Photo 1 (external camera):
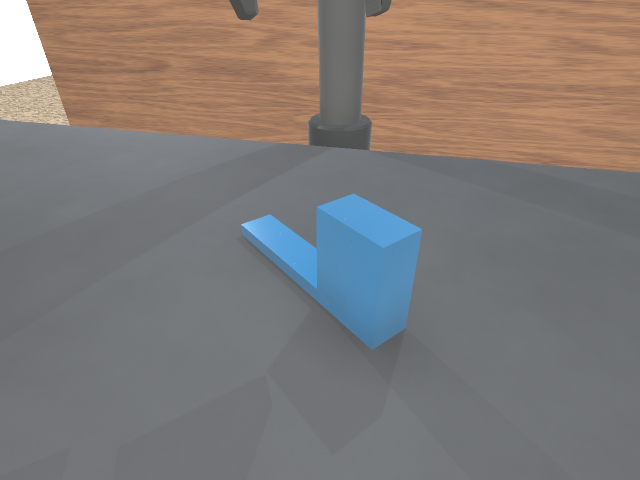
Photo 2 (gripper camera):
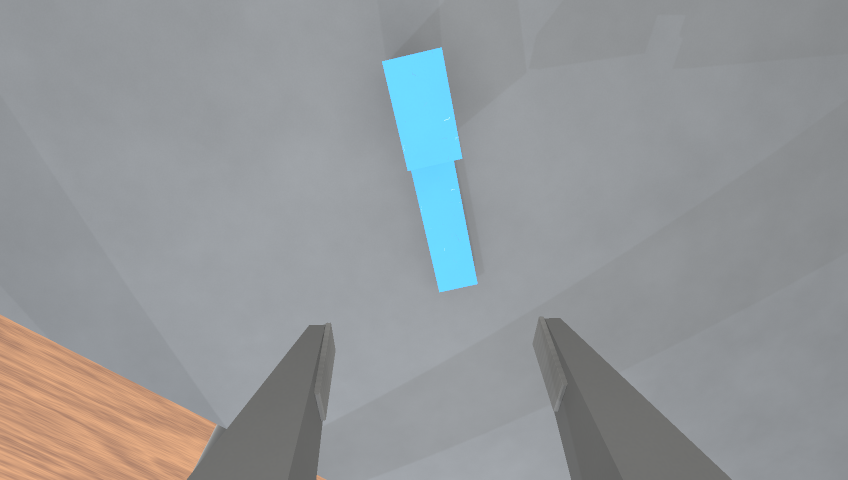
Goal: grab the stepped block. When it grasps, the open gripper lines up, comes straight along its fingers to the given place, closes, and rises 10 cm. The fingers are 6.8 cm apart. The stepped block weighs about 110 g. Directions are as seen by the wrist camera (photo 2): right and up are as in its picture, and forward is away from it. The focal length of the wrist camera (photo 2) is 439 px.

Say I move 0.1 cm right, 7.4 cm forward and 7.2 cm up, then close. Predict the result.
It's held firmly, and lifts cleanly.

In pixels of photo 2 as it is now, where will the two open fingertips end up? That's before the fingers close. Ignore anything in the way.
(365, 161) and (500, 159)

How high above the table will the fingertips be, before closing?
6.4 cm
